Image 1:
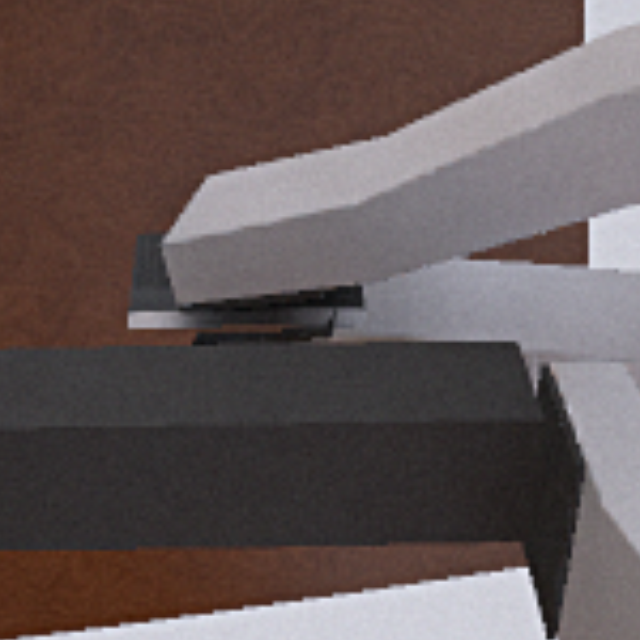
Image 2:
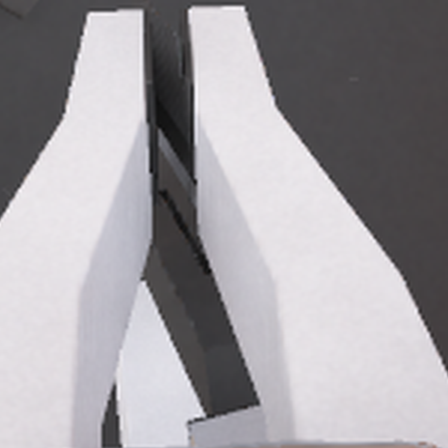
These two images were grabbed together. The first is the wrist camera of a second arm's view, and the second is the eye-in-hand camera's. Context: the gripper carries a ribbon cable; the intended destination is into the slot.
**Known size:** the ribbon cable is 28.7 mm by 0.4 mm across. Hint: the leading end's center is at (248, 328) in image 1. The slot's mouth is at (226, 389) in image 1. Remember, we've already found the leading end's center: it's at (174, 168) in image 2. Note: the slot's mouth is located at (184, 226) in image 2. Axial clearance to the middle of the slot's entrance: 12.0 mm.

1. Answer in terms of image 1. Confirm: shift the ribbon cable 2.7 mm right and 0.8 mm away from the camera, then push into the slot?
Not yet. That move goes the wrong way. Shift the ribbon cable 2.7 mm left and 0.8 mm away from the camera. Then push it straight in.
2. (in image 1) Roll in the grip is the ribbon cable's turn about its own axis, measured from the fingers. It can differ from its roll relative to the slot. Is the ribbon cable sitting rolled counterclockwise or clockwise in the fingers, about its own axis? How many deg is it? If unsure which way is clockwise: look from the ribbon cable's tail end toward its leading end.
counterclockwise, 13°
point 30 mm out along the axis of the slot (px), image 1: (224, 264)
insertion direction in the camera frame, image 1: [0.00, 0.57, -0.82]
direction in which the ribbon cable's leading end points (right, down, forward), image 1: [0.00, 0.57, -0.82]
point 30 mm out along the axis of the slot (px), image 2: (159, 50)
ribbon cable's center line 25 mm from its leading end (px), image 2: (152, 11)
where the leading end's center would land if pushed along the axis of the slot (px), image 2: (183, 235)
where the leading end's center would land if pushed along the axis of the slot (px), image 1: (250, 382)
